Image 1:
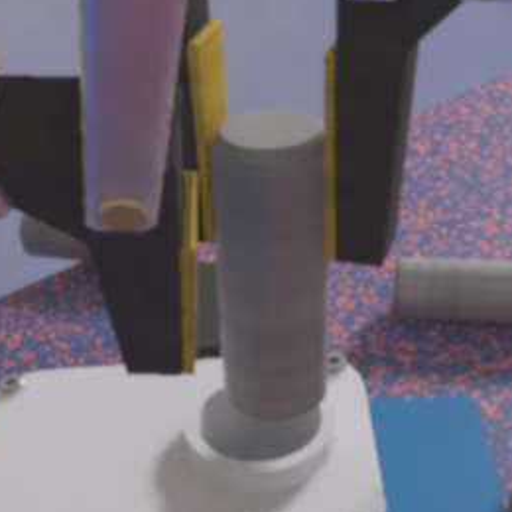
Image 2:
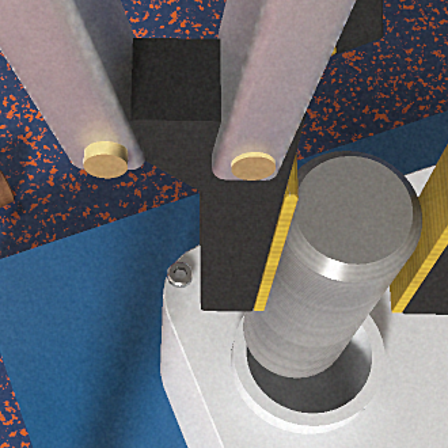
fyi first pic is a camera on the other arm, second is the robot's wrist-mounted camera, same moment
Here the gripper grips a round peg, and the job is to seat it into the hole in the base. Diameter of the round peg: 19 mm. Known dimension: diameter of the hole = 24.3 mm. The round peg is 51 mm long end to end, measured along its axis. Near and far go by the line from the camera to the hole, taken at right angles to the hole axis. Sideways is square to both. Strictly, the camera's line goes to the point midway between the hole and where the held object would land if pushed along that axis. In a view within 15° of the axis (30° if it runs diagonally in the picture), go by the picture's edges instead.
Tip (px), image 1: (275,395)
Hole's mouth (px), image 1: (258,418)
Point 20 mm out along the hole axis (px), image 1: (253,335)
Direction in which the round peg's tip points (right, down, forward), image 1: [0.07, 0.76, 0.64]
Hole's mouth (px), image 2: (309,353)
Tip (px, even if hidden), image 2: (293,330)
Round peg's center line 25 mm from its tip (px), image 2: (317,282)
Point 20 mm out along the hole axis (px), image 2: (328,312)
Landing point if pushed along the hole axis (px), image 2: (287,346)
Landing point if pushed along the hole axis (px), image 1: (277,426)
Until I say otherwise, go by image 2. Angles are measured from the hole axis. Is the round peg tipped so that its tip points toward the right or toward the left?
Its tip points toward the left.
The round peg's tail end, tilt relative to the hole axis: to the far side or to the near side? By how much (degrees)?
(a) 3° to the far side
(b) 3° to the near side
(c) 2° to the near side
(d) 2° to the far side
b
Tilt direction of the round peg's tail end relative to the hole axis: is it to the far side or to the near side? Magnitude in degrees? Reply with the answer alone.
Near side, 3°
